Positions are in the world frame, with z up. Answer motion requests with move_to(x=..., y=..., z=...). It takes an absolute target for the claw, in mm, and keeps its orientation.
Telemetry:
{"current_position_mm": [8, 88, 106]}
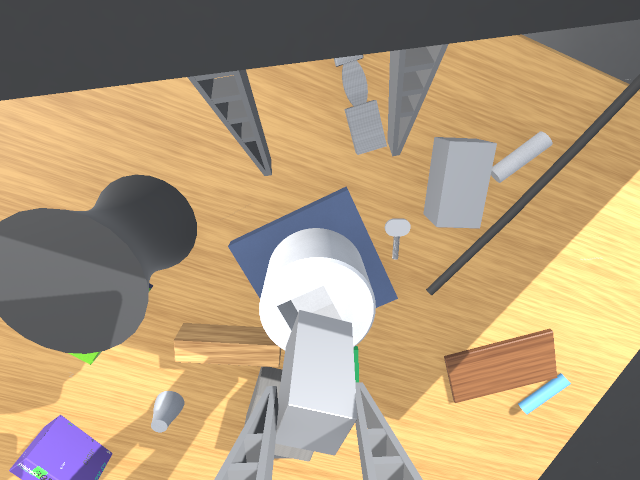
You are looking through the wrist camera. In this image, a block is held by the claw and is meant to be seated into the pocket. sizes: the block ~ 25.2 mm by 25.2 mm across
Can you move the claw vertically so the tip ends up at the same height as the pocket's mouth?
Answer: move_to(x=8, y=88, z=89)
